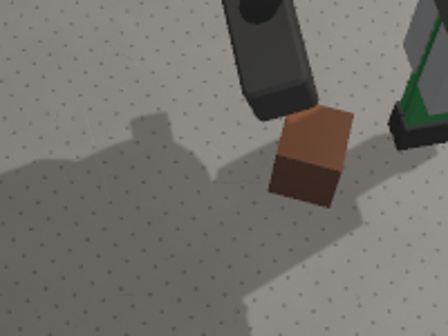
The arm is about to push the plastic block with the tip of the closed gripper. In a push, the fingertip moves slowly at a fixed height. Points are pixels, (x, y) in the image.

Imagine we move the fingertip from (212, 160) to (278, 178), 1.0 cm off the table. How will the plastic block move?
It slides, and turns counterclockwise by about 35° (seen from above).
